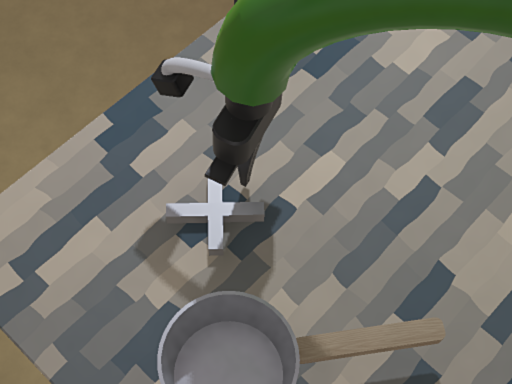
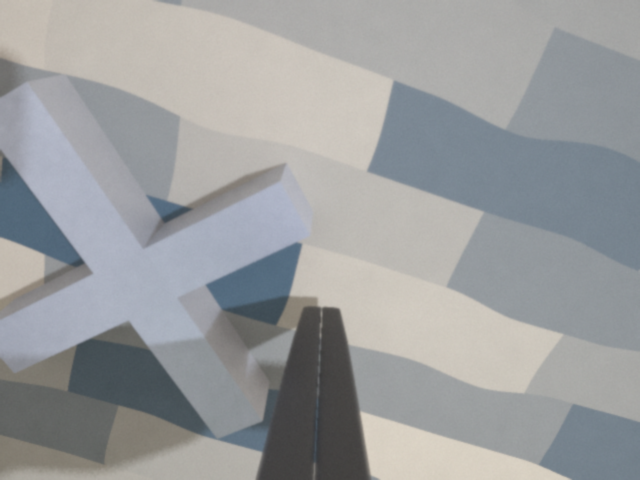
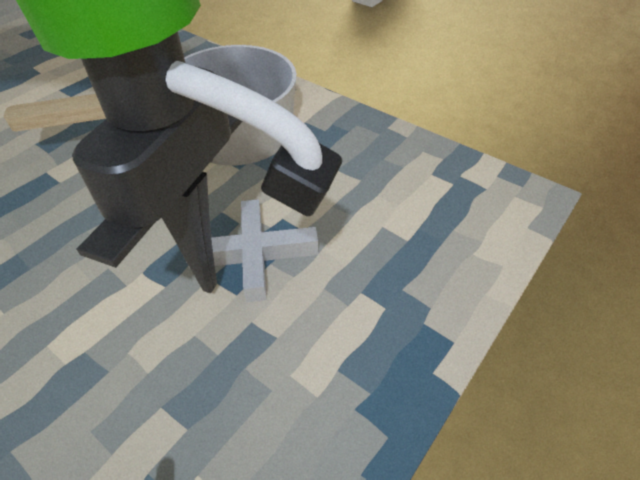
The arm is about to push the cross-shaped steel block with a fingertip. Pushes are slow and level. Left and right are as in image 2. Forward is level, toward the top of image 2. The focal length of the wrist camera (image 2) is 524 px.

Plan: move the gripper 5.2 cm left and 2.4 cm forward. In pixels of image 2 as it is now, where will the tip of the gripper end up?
[124, 232]

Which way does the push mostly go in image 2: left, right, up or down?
left

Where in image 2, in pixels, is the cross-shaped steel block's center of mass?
[147, 270]

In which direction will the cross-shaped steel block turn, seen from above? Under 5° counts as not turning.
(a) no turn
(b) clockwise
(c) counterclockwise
c
